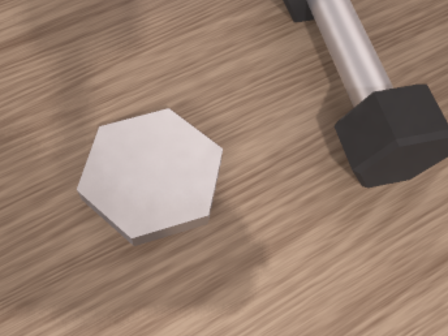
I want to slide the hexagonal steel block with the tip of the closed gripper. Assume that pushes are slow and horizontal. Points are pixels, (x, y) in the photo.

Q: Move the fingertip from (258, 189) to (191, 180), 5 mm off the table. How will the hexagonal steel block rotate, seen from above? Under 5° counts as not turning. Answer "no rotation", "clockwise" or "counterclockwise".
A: no rotation
